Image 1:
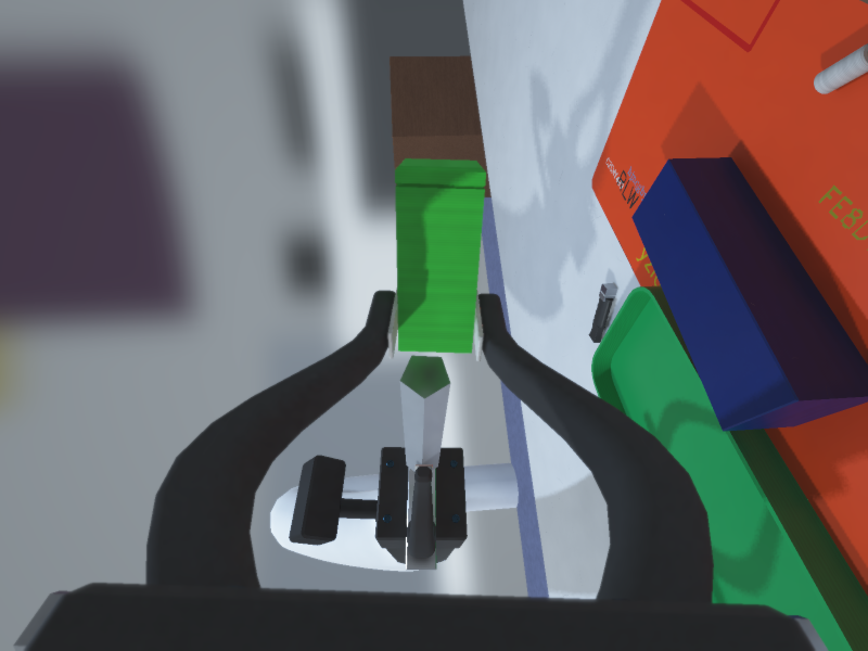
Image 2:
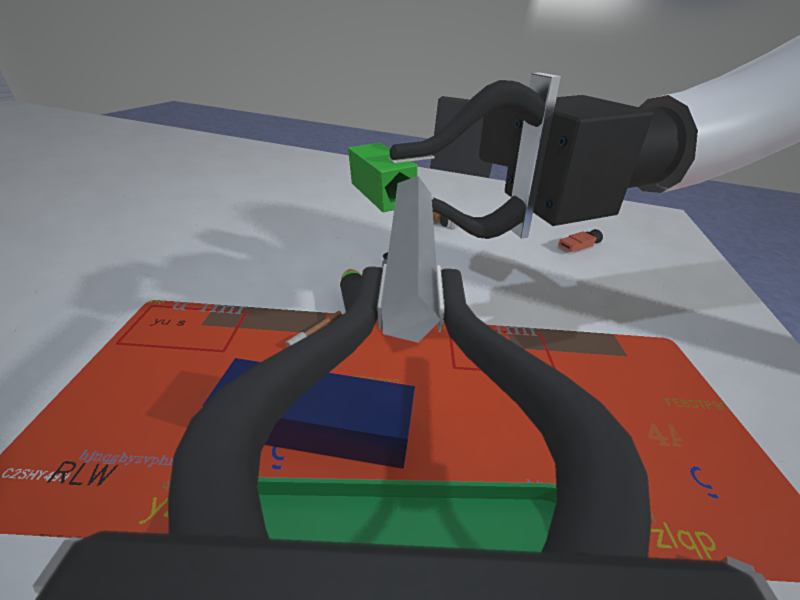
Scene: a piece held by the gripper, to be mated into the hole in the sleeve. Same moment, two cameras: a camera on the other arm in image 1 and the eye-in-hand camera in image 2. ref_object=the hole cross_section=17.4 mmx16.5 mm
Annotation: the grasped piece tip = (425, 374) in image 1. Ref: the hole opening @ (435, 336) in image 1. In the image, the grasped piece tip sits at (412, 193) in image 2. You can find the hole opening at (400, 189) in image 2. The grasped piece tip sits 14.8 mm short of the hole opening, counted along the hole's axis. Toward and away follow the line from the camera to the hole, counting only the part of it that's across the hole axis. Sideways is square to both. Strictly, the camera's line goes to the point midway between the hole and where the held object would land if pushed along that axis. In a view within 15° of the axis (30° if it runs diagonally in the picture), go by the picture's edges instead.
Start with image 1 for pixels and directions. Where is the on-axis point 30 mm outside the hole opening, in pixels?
(433, 411)
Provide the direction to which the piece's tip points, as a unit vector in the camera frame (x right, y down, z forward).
[0.03, -0.57, -0.82]
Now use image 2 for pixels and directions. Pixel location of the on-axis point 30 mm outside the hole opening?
(428, 210)
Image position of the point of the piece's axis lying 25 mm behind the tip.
(412, 214)
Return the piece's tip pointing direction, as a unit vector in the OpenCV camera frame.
[0.04, -0.59, 0.81]
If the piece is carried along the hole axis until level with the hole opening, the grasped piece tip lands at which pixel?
(399, 183)
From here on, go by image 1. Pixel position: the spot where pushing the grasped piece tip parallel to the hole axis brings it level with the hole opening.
(426, 335)
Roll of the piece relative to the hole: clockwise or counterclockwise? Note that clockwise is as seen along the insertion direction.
clockwise
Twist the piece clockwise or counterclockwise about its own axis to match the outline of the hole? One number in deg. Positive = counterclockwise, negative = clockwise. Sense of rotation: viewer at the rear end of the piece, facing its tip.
18
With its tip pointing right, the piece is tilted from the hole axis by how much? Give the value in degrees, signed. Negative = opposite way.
1
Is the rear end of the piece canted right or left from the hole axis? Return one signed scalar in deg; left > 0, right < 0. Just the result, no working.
1
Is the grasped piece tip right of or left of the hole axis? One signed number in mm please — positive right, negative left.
-2.9
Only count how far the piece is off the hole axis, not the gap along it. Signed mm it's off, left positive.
2.9 mm
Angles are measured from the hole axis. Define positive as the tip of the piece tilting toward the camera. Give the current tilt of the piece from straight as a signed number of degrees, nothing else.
28
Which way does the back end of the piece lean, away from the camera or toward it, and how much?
Away from the camera, 28 degrees.
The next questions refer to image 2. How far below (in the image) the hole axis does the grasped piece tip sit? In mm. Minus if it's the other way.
-2.1
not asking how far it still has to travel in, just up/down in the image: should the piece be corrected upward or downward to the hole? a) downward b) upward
a
